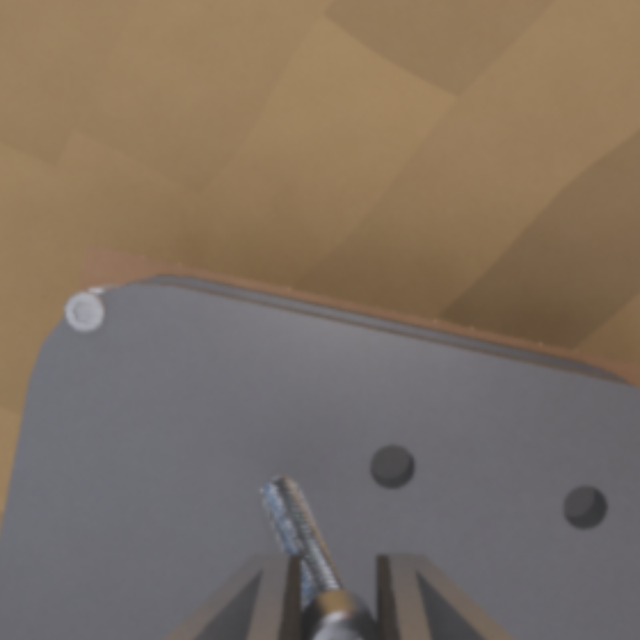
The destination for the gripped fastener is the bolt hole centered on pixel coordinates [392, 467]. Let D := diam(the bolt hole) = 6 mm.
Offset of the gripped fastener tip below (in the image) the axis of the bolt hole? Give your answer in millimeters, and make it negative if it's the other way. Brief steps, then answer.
Tip at [279, 491], bolt hole at [392, 467]
Gap along the axis ≈ 3.6 mm
Pushed straight in, it lands at [280, 485]
Its miss has a component of 17.7 px toward the bottom of the picture
Scale that way ≈ 7.49 px/mm
Offset = 17.7 / 7.49 = 2.4 mm
Final answer: 2.4
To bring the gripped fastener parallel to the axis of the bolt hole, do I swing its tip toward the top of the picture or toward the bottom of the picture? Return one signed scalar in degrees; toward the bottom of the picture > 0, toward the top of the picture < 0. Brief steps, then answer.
Tip at [279, 491]
30 mm back along its center line: [332, 617]
If it were straight, that would be at [273, 560]
The difference has a component of 62.6 px toward the bottom of the picture
At about 9.42 px/mm, that's 62.6 / 9.42 = 6.6 mm
Its rear end leans asin(6.6 / 30) = 13° that way, so its tip points toward the top of the picture
Final answer: 13
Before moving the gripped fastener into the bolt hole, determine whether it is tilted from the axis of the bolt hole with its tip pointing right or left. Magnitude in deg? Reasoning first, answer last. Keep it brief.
Tip at [279, 491]
30 mm back along its center line: [332, 617]
If it were straight, that would be at [273, 560]
The difference has a component of 58.5 px right
At about 9.72 px/mm, that's 58.5 / 9.72 = 6.0 mm
Its rear end leans asin(6.0 / 30) = 12° that way, so its tip points left
Final answer: 12 degrees left
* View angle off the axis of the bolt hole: 13 degrees
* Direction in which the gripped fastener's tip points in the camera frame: [-0.23, -0.33, 0.92]
